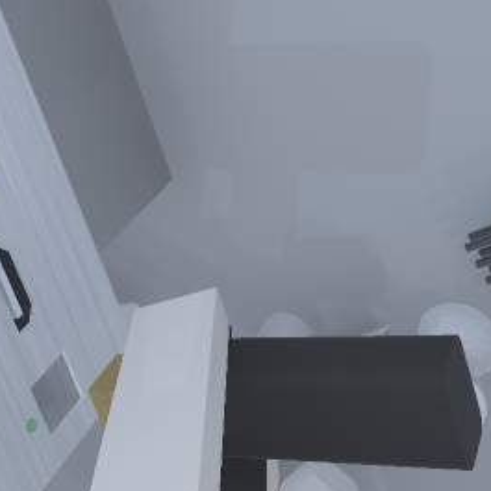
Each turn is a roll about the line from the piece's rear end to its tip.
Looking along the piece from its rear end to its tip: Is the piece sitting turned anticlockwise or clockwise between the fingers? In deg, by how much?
0 deg

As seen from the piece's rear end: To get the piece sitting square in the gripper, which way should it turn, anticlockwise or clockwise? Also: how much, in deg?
0 deg
